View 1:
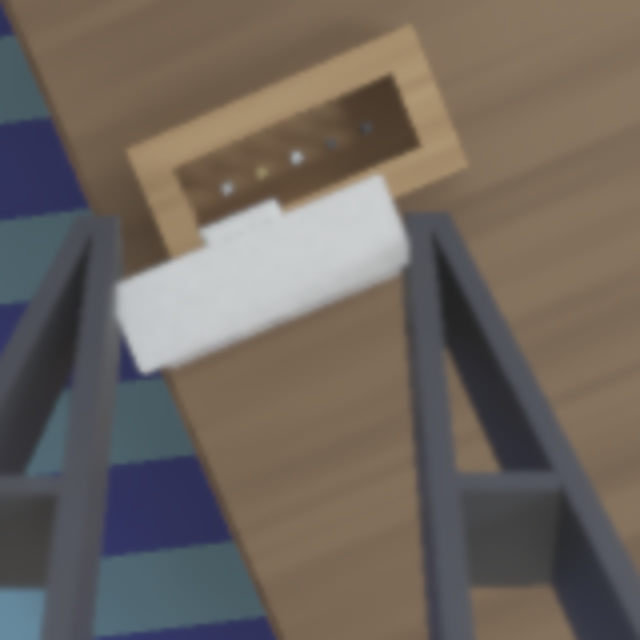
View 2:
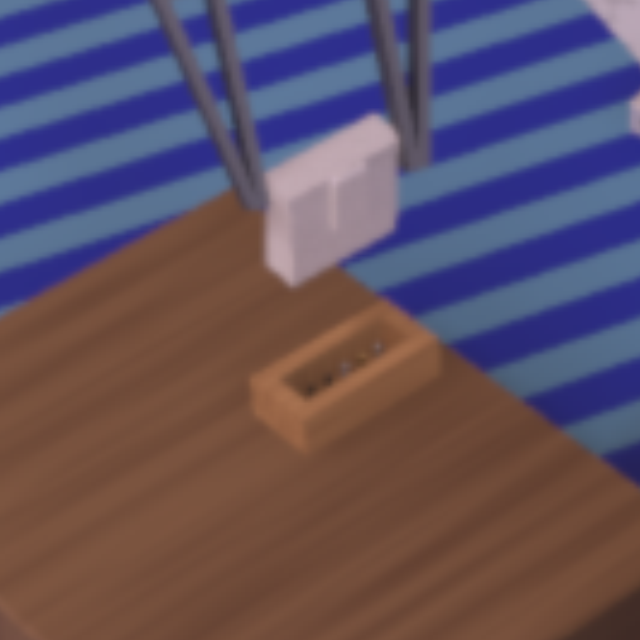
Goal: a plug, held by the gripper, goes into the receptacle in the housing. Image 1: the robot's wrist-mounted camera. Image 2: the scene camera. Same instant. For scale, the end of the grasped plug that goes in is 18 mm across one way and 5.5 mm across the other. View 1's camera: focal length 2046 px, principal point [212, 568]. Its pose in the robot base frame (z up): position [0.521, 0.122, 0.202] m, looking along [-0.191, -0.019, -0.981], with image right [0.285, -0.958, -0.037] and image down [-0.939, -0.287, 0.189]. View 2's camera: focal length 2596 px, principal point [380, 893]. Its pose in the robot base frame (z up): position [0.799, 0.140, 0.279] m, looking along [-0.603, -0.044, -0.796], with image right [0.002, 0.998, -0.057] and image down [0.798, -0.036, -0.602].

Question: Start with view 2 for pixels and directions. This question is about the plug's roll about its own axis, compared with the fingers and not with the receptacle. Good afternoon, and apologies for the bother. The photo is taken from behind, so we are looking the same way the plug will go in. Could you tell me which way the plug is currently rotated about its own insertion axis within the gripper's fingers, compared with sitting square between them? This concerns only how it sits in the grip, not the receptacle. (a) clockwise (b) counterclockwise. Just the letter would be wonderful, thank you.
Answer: b
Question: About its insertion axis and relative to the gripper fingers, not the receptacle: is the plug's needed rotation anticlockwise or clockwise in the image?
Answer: clockwise
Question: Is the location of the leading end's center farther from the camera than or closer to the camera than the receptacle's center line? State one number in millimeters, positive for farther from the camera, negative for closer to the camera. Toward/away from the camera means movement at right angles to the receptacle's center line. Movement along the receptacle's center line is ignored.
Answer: +10
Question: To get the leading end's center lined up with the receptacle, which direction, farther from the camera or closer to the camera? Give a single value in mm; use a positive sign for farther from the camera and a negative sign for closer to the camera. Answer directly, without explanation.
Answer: -10
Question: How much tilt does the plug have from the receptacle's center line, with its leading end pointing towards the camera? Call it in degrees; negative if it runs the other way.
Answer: -5.1
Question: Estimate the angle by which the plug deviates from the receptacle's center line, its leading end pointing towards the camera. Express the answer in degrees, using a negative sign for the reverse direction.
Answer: -5.1
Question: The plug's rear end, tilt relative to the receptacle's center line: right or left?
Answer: right
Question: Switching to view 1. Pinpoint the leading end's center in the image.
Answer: [272, 286]
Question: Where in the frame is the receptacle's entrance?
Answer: [296, 157]
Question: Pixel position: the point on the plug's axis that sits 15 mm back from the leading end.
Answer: [261, 275]
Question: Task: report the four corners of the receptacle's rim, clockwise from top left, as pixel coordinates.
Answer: [172, 168], [392, 72], [422, 146], [203, 242]
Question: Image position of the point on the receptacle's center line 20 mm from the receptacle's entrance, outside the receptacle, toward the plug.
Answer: [297, 155]
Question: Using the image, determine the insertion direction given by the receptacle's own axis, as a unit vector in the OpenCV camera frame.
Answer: [0.04, -0.19, 0.98]
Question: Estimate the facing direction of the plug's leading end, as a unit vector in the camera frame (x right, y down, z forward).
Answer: [0.08, -0.09, 0.99]
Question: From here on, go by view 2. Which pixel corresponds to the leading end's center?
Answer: [332, 247]
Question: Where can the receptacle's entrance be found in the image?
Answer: [344, 358]
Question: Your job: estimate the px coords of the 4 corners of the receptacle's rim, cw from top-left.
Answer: [277, 378], [381, 316], [410, 337], [306, 400]
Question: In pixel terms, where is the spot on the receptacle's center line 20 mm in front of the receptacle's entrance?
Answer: [334, 243]
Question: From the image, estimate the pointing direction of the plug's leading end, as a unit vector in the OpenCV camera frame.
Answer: [-0.01, 0.53, 0.85]
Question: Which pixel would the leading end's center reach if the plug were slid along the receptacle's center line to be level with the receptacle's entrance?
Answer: [337, 313]
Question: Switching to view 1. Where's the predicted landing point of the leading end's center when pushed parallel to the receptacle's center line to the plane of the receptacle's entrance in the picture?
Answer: [273, 278]
